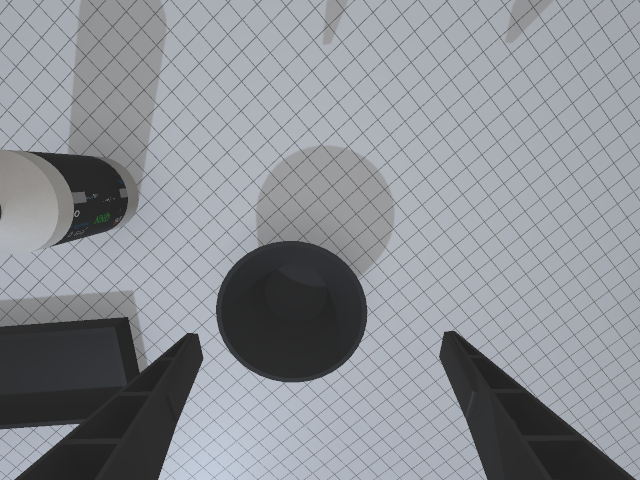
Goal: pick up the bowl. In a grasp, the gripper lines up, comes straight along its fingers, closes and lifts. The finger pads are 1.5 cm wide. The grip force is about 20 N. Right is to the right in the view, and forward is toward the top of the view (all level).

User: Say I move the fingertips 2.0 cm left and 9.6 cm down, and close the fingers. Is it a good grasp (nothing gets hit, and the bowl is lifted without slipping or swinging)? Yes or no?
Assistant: Yes

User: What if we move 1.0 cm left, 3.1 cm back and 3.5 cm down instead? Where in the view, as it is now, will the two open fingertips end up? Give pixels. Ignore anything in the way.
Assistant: [209, 364] and [398, 363]

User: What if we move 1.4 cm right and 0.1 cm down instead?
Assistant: [232, 344] and [470, 342]

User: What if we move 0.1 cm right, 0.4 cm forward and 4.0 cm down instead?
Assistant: [227, 304] and [418, 302]

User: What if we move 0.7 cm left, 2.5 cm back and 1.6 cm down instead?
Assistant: [201, 374] and [412, 373]

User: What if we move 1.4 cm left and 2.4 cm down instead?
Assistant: [189, 322] and [397, 321]

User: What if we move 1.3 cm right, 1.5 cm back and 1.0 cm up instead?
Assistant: [225, 389] and [476, 387]

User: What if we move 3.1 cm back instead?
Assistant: [205, 406] and [436, 404]

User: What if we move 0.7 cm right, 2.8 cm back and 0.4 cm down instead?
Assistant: [222, 395] and [448, 393]
